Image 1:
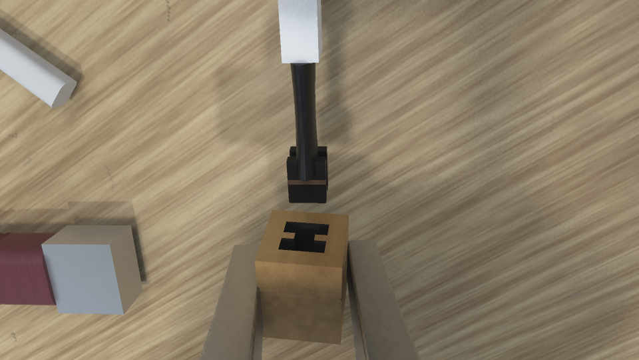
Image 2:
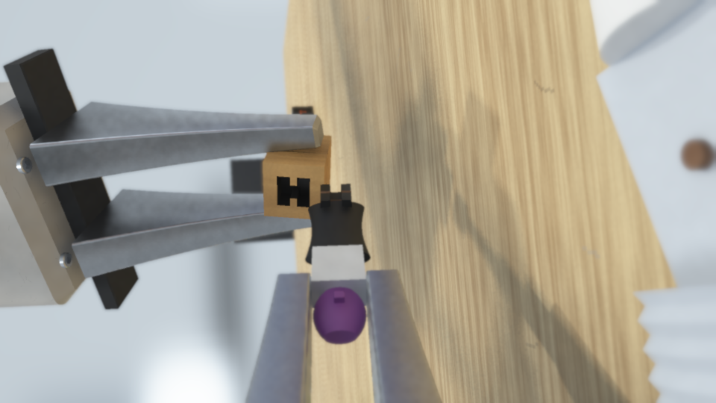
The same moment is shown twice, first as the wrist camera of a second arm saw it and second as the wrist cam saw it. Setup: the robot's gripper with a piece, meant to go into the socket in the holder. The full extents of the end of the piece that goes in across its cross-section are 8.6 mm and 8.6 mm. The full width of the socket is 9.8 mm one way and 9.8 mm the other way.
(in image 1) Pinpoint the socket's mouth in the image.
x=304, y=236
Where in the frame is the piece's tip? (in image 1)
x=309, y=194
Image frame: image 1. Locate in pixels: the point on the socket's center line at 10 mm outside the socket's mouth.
x=303, y=198
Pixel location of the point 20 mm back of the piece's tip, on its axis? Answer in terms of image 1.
x=305, y=114
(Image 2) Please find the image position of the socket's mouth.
x=293, y=192
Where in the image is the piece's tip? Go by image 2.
x=335, y=196
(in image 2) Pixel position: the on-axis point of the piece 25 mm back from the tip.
x=337, y=241
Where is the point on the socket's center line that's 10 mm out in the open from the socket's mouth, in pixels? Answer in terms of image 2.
x=288, y=208
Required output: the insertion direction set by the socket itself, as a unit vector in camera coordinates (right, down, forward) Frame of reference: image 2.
[0.05, -0.49, 0.87]
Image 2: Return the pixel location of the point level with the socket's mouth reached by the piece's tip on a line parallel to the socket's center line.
x=336, y=192
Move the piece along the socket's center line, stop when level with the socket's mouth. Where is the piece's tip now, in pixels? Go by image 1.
x=309, y=202
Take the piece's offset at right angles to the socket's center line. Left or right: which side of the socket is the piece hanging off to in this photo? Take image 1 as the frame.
right
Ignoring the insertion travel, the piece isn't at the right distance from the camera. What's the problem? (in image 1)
It's too far from the camera.
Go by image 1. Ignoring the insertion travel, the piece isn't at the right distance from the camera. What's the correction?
Bring it closer to the camera.
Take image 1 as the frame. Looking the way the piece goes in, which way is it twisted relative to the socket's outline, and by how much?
Counterclockwise, 4°
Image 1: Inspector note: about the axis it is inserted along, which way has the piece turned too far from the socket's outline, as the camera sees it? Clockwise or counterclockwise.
counterclockwise
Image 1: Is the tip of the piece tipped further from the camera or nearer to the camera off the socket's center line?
Nearer
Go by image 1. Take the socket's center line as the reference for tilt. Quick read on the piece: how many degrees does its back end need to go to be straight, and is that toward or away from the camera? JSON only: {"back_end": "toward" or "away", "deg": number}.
{"back_end": "toward", "deg": 6}
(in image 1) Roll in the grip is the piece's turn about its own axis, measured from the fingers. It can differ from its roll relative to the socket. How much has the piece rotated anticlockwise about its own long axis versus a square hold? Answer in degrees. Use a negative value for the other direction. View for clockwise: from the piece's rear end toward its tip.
0
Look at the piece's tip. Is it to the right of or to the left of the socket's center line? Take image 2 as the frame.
Right
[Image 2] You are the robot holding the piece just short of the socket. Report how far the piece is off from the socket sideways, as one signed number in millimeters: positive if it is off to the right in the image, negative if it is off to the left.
+12.4 mm
